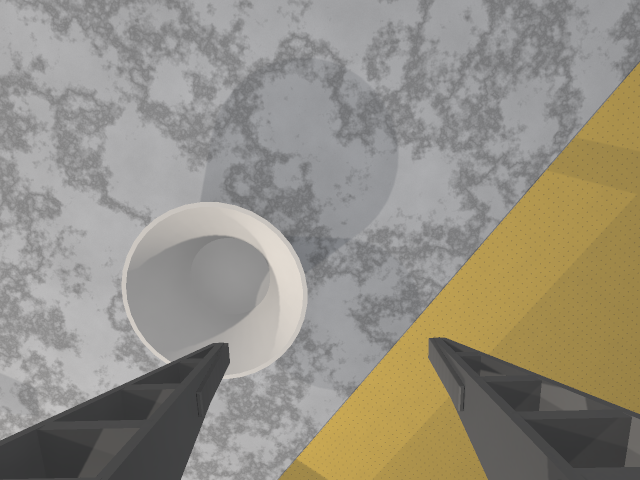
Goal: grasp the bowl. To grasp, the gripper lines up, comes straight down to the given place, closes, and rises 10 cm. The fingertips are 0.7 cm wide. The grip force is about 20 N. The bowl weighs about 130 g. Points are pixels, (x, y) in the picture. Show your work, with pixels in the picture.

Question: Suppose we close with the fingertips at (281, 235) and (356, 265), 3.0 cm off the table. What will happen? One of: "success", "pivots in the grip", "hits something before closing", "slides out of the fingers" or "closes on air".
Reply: Way in: a finger hits the bowl at (278, 238).
Answer: hits something before closing
